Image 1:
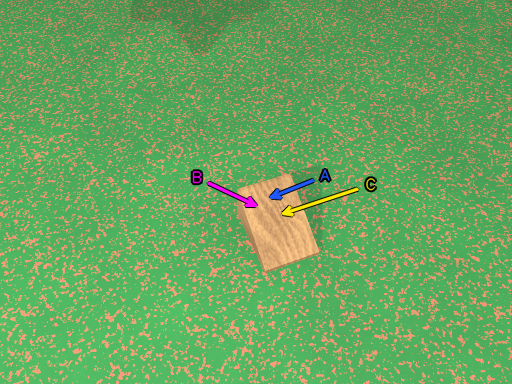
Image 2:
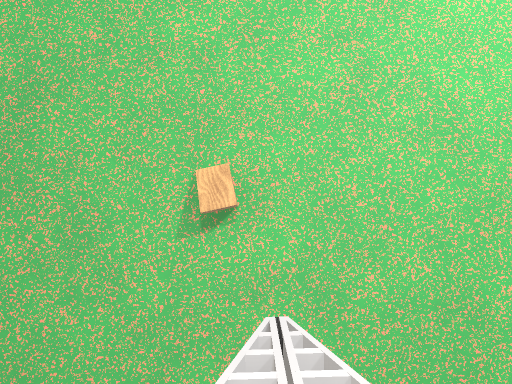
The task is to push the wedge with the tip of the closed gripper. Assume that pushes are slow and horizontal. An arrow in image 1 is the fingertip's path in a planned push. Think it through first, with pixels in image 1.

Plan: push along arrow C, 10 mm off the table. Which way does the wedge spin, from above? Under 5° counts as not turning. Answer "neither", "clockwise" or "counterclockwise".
Center of mass: [273, 217]
Path: [357, 189] to [283, 213]
The line of the push goes through the center of mass.
That leaves almost no lever to turn it.
Answer: neither
